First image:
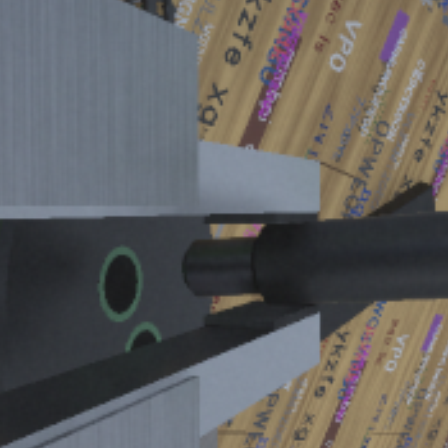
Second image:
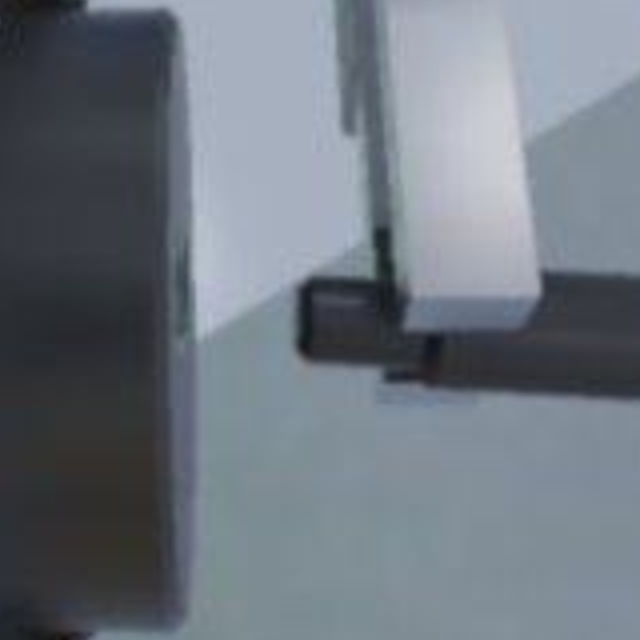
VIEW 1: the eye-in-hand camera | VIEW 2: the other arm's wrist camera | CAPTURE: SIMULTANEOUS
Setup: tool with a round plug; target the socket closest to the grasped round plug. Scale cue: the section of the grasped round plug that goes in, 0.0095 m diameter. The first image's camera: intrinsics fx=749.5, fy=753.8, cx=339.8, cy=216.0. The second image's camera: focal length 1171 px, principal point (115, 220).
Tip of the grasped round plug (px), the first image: (191, 268)
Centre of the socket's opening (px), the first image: (121, 283)
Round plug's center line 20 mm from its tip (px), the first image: (305, 262)
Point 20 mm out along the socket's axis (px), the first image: (230, 287)
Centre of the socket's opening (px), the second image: (185, 282)
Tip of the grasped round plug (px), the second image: (295, 318)
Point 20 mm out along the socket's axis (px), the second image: (379, 280)
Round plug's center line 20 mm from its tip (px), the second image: (488, 329)
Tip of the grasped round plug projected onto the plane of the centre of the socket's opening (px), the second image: (186, 319)
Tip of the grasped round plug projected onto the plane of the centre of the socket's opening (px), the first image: (131, 267)
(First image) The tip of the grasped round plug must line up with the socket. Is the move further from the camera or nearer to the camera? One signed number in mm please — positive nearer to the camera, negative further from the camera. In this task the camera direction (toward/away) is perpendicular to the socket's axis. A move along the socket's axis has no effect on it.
3
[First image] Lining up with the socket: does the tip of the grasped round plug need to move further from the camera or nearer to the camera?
Nearer
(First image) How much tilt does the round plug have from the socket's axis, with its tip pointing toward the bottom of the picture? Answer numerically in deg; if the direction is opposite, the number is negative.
4
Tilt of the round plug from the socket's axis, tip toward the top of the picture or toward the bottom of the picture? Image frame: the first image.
Down
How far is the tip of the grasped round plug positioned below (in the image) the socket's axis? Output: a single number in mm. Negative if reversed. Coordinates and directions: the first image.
-3
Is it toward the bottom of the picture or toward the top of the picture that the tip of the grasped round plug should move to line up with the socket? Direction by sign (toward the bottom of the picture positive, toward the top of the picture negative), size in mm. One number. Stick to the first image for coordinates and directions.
3
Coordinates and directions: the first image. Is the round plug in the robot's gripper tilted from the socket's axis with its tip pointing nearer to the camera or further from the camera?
Nearer
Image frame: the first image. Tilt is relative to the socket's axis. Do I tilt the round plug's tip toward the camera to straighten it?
No.
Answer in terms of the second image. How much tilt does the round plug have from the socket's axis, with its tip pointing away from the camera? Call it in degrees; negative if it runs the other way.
-3
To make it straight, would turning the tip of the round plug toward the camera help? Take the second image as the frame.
No
